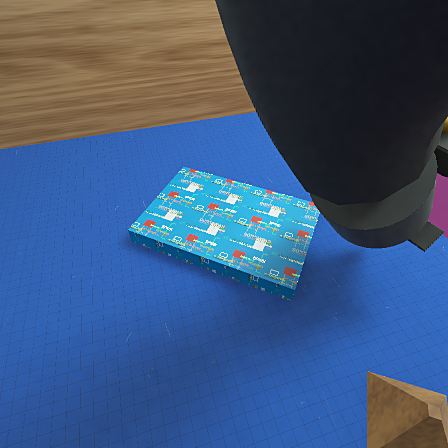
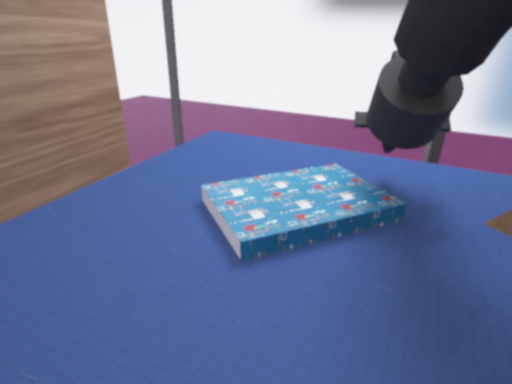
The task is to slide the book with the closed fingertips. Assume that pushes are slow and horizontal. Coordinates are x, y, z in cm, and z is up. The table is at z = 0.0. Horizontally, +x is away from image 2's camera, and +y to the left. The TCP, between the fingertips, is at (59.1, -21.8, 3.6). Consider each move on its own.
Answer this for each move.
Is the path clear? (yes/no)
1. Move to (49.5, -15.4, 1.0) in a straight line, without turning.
no
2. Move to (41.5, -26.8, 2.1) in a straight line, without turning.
yes
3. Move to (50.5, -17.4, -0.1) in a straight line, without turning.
no
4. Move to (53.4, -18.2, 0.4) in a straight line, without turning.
no
